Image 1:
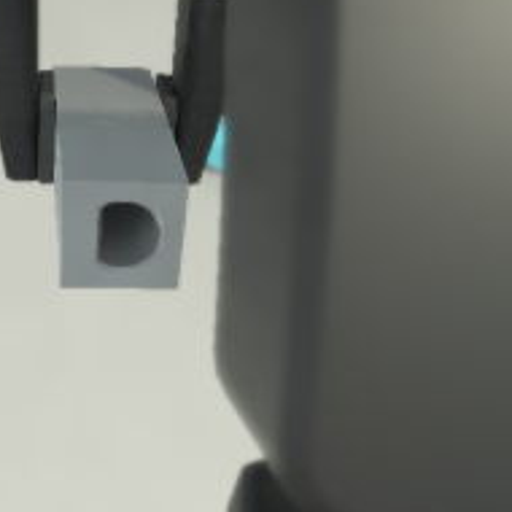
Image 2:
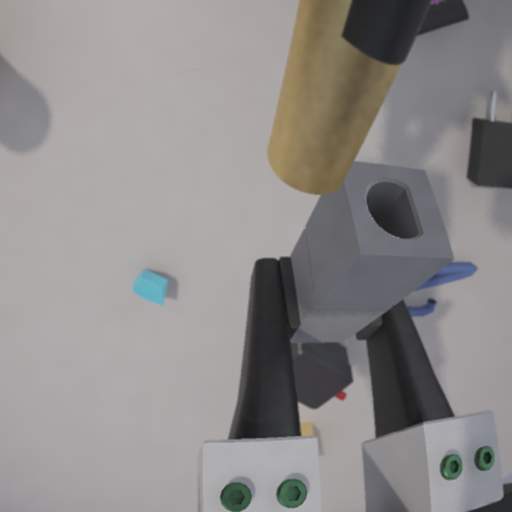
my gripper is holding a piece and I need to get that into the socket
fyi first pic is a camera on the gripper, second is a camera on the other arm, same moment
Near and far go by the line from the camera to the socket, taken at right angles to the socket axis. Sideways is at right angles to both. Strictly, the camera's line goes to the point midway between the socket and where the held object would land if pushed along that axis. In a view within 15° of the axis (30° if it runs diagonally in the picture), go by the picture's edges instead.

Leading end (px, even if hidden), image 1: (266,269)
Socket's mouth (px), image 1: (122,236)
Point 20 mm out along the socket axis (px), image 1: (137,326)
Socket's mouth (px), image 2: (397,207)
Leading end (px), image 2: (308,161)
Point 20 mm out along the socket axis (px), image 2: (473,103)
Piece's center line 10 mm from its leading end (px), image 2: (334,89)
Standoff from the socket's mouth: 9.1 mm
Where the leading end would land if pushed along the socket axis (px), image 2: (289,208)
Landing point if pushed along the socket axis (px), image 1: (251,231)
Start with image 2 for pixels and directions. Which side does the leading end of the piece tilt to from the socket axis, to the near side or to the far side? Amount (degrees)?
0°
